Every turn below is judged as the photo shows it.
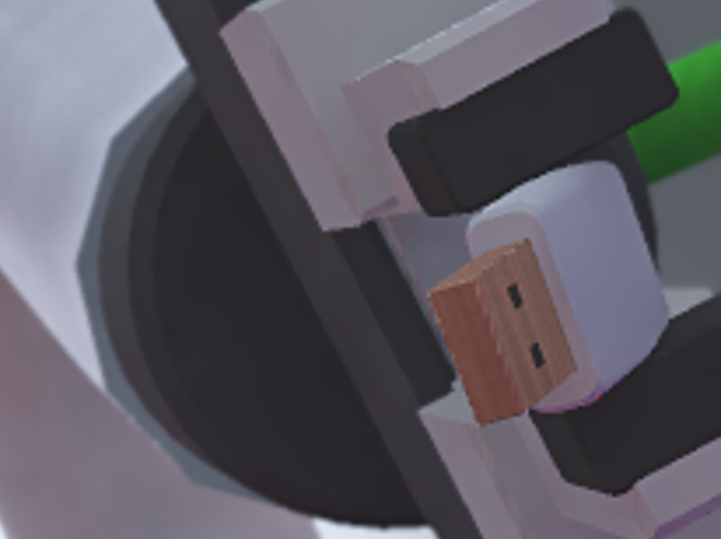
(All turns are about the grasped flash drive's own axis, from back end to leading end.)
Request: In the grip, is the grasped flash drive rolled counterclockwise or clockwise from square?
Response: clockwise

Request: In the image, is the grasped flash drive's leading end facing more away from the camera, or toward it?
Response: toward
